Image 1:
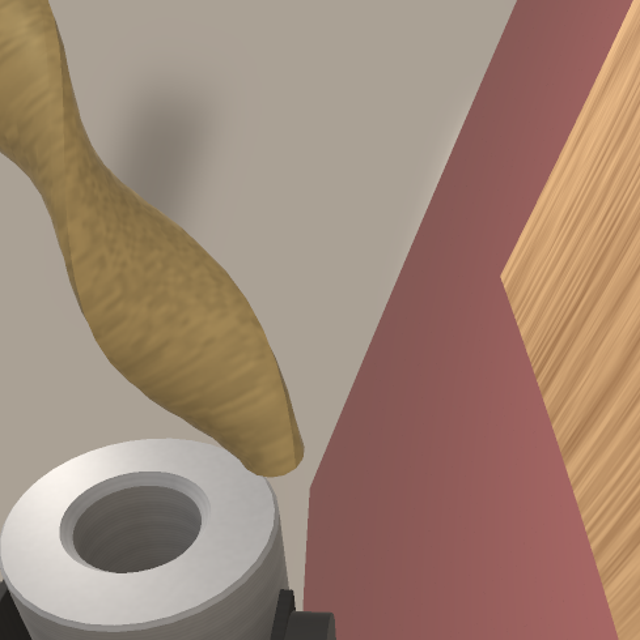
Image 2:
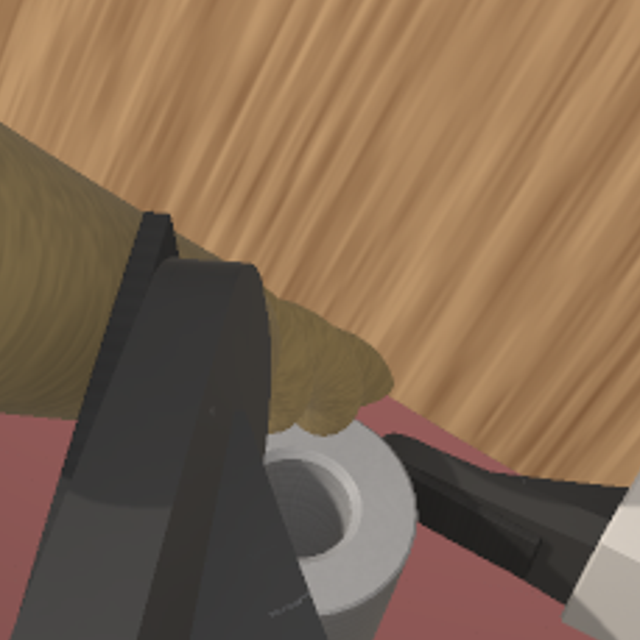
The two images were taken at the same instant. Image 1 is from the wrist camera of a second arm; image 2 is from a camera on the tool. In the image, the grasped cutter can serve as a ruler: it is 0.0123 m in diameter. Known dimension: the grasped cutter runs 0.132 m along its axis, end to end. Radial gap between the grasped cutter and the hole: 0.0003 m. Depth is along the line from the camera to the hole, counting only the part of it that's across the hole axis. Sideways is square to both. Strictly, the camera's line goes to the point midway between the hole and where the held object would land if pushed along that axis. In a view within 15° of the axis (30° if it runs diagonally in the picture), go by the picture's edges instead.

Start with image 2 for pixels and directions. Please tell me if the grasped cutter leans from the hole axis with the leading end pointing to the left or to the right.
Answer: right

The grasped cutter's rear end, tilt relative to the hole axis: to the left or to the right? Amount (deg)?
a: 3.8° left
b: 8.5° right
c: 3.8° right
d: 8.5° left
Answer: d

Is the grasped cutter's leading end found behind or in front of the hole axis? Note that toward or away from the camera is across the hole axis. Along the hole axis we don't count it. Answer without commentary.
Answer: behind

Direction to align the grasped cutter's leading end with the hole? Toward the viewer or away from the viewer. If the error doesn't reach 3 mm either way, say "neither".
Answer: toward

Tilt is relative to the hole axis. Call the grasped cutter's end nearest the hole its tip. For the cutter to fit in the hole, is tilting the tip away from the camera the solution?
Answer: No

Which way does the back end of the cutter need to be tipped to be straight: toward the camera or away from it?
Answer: The back end needs to be tipped away from the camera.
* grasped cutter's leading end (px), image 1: (269, 448)
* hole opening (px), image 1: (134, 518)
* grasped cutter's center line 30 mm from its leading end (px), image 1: (63, 165)
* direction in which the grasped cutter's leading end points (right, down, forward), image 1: [0.48, 0.77, 0.41]
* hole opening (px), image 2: (296, 504)
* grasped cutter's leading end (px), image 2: (341, 385)
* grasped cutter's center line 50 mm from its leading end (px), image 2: (259, 362)
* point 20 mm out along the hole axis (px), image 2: (313, 431)
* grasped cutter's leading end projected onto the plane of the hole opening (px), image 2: (335, 410)
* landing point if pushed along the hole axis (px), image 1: (275, 504)
